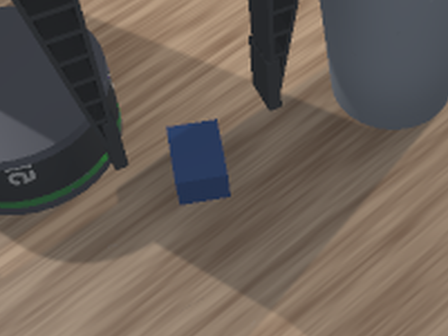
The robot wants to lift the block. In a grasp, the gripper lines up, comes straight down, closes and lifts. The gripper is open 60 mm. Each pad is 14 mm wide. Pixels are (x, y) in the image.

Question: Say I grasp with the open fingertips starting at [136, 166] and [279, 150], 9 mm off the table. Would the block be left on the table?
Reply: No.
